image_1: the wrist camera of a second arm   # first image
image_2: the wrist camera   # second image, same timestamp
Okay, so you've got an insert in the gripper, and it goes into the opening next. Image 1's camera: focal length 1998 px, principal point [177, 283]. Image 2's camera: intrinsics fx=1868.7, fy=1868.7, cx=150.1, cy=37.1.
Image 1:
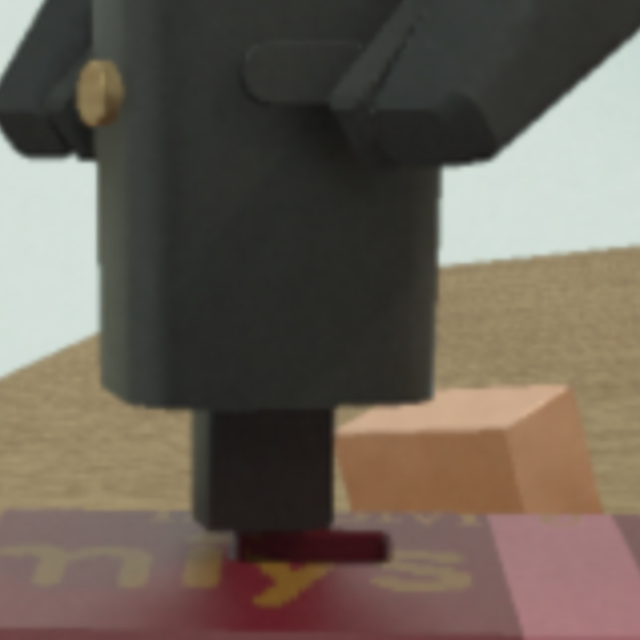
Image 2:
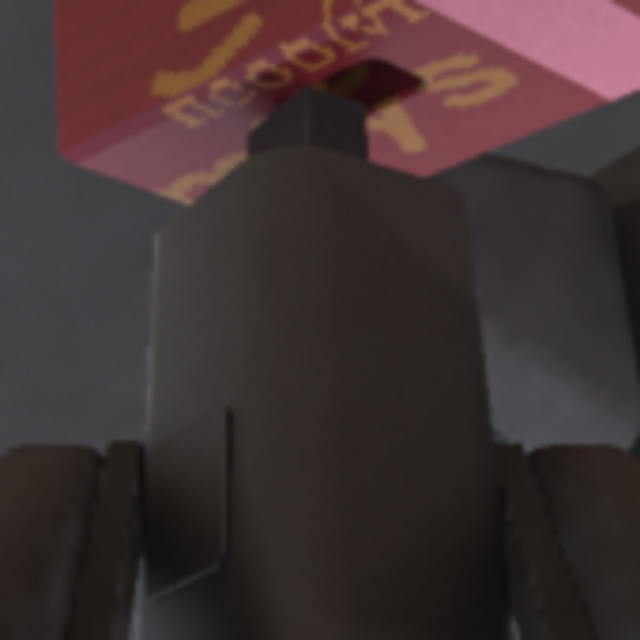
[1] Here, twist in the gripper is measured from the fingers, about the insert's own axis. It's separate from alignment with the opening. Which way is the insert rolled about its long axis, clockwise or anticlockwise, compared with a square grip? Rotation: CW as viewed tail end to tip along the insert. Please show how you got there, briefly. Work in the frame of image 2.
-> Across its tip, its midline runs from [273, 109] to [336, 129]
Square in the fingers, that would run from [268, 120] to [342, 119]
So it's rolled about 32° clockwise
Answer: Clockwise
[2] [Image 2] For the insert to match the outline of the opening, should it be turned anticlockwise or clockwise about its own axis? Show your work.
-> Across its tip, its midline runs from [273, 109] to [336, 129]
Matched to the opening, that would run from [280, 105] to [329, 133]
So it's rolled about 16° anticlockwise
Answer: Clockwise
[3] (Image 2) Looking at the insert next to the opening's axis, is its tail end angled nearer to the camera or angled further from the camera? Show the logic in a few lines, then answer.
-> If it were straight, the insert would be seen about 64° from end-on
It's seen about 59° from end-on
Its tail end leans 64 - 59 = 5° nearer to the camera, so its tip points further from the camera
Answer: Nearer
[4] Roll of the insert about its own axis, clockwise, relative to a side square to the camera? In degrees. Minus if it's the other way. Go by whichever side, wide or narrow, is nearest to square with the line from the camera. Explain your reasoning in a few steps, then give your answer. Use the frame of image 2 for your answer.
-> Across its tip, its midline runs from [273, 109] to [336, 129]
Square to the camera, that would run from [268, 120] to [342, 118]
So it's rolled about 33° clockwise
Answer: 33
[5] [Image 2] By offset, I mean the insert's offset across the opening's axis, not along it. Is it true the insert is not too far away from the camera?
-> No
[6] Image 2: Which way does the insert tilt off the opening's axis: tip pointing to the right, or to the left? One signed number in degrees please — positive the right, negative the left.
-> 3
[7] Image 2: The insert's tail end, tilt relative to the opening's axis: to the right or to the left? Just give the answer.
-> Left
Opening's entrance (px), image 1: [311, 546]
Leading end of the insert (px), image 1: [261, 523]
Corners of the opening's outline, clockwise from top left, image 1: [237, 530], [384, 531], [388, 563], [234, 561]
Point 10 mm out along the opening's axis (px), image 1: [311, 371]
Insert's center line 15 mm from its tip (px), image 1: [263, 258]
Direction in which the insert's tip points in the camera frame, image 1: [-0.01, 1.00, 0.07]
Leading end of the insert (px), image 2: [305, 119]
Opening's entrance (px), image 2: [349, 96]
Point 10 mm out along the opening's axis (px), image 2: [366, 243]
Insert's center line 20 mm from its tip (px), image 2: [313, 419]
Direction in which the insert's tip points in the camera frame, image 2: [0.02, -0.84, 0.55]
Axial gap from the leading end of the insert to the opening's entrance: 0.9 mm
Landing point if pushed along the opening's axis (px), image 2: [304, 106]
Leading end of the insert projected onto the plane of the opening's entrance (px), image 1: [261, 539]
